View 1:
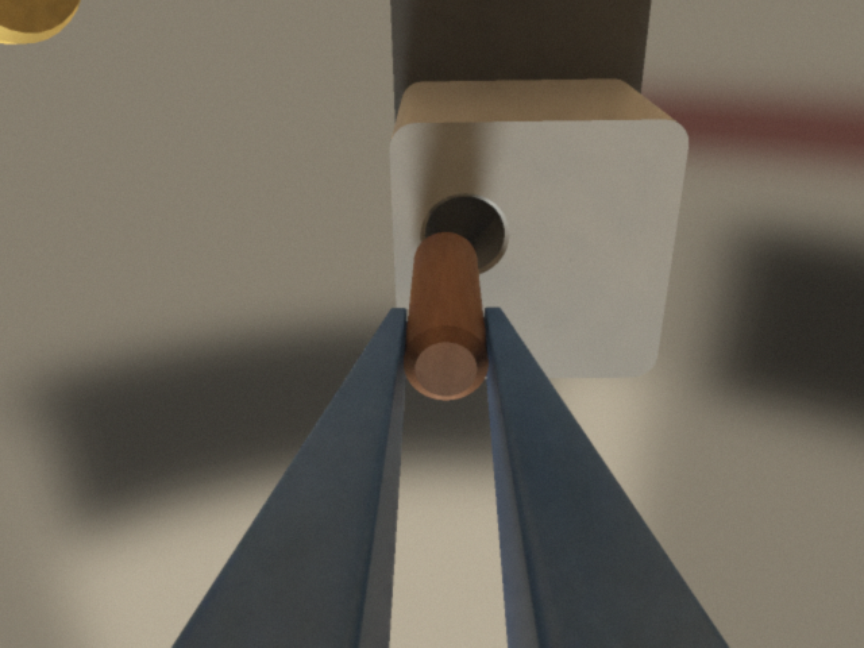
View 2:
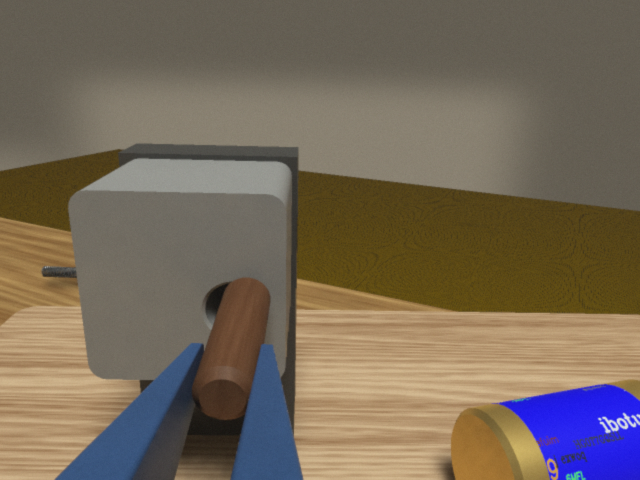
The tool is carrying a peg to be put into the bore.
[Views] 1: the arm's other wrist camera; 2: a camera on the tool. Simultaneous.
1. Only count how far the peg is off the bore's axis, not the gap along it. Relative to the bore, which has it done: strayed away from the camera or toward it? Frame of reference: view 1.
away
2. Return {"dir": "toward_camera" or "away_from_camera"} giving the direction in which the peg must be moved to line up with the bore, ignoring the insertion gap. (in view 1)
{"dir": "toward_camera"}
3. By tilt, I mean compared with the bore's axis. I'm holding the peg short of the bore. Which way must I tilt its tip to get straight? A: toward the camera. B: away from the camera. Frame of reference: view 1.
A
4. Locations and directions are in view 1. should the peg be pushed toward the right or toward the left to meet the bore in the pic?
toward the right
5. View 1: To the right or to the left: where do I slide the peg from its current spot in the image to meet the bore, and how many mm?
To the right, 4.6 mm
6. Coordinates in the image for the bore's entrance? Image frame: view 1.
x=464, y=236
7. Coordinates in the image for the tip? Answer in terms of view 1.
x=445, y=259
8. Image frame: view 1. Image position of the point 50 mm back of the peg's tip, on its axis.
x=446, y=369
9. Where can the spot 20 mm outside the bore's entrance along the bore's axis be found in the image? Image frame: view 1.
x=467, y=272
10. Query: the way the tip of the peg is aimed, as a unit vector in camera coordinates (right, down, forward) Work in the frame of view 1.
[0.02, -0.44, 0.90]
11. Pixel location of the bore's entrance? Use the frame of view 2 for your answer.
x=233, y=311
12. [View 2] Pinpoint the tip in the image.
x=247, y=295
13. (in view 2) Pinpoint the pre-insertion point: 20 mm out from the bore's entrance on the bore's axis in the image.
x=224, y=343
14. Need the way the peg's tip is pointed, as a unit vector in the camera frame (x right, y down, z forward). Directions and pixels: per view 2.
[-0.02, -0.35, 0.94]
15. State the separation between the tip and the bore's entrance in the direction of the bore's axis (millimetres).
0.3 mm
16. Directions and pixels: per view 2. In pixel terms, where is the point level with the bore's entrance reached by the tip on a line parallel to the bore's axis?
x=247, y=295
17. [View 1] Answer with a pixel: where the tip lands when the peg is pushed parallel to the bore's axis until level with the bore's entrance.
x=445, y=258
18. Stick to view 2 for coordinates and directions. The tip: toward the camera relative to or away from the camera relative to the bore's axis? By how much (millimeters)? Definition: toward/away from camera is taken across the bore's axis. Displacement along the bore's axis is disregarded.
Toward, 6.3 mm
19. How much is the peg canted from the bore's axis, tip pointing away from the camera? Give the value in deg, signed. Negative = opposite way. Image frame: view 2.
-1.5
